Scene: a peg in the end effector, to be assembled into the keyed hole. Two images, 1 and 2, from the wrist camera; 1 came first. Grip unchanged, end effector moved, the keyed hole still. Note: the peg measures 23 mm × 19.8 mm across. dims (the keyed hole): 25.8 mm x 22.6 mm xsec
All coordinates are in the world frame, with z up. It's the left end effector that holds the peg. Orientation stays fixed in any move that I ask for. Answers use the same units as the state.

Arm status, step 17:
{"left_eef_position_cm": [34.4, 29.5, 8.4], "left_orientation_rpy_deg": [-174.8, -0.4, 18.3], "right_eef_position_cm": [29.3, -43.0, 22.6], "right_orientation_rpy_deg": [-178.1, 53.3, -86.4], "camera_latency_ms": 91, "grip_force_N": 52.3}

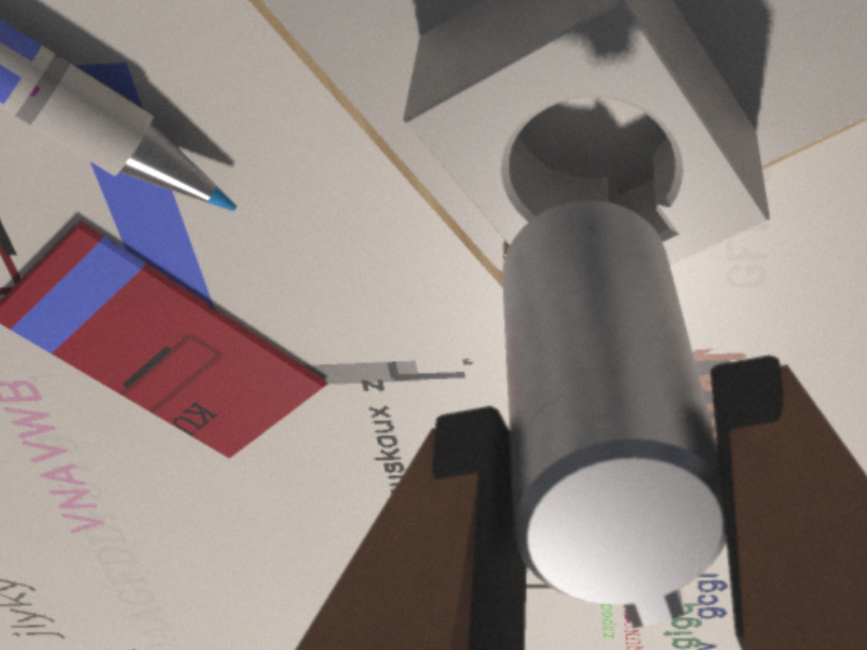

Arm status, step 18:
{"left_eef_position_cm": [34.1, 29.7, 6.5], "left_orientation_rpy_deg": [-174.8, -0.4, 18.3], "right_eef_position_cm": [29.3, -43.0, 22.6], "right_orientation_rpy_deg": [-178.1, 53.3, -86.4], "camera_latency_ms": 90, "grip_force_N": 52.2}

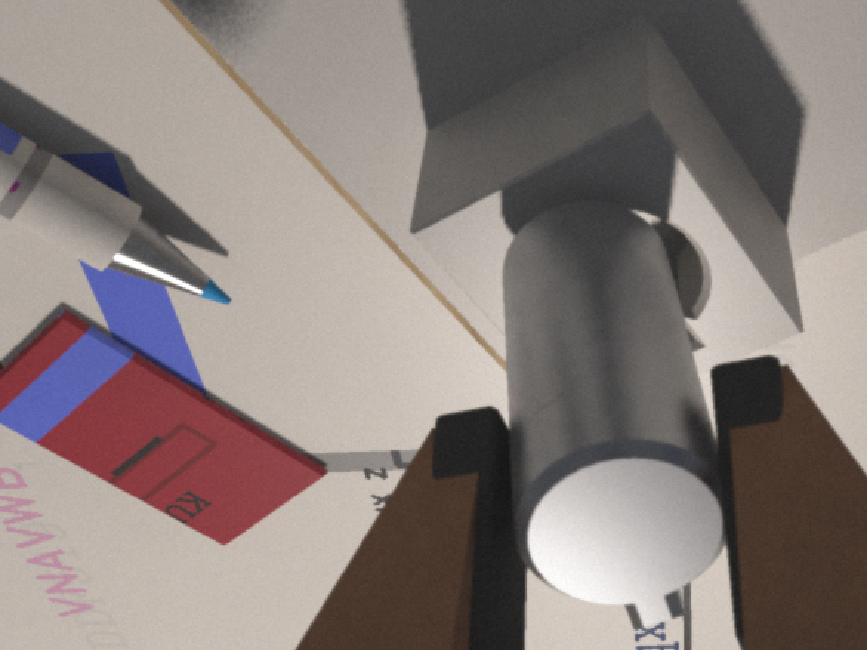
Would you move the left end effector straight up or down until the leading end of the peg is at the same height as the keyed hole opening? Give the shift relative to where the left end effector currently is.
[0.0, 0.0, -0.4]
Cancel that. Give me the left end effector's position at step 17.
[34.4, 29.5, 8.4]
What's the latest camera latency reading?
90 ms
